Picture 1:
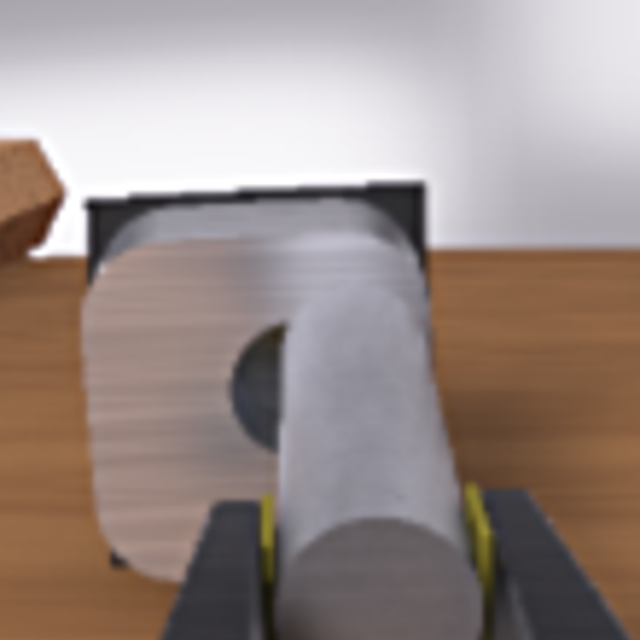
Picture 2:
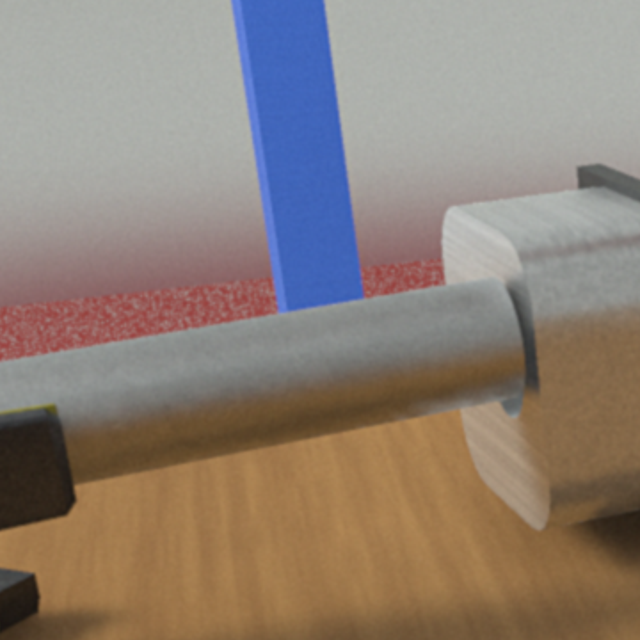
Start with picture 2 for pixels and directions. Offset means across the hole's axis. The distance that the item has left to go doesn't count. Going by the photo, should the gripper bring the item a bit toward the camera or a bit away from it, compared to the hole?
A bit away from the camera, 8.8 mm.

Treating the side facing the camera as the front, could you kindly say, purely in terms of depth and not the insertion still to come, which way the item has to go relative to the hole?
Toward the back

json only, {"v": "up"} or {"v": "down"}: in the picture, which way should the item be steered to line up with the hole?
{"v": "down"}

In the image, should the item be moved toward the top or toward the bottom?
Bottom

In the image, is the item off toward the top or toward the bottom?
Top
